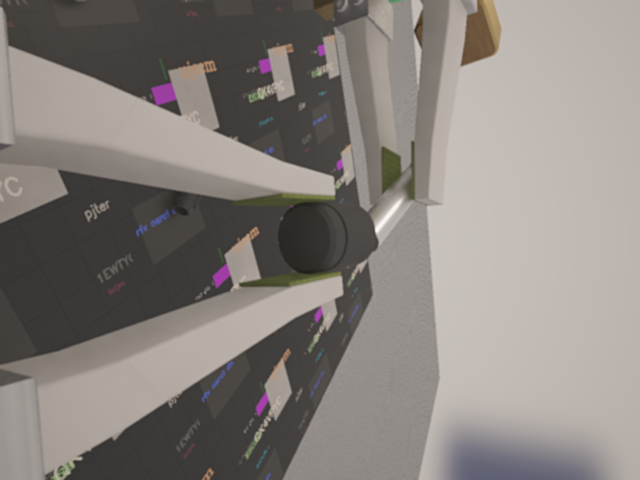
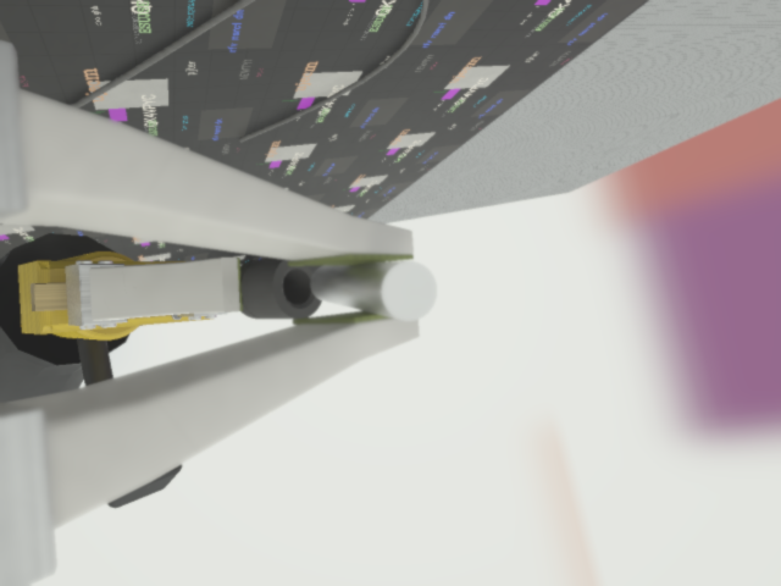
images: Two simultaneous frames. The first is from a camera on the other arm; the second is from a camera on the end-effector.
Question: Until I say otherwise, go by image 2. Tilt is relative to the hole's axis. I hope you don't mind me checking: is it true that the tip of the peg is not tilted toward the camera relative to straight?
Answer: Yes
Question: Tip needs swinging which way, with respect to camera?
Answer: Toward the camera.
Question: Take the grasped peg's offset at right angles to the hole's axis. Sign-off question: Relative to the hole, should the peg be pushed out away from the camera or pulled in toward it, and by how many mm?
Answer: In toward the camera, 2.0 mm
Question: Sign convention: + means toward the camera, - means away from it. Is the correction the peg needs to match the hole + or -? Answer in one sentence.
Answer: The correction is +.
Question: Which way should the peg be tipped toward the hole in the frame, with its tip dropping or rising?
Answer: dropping
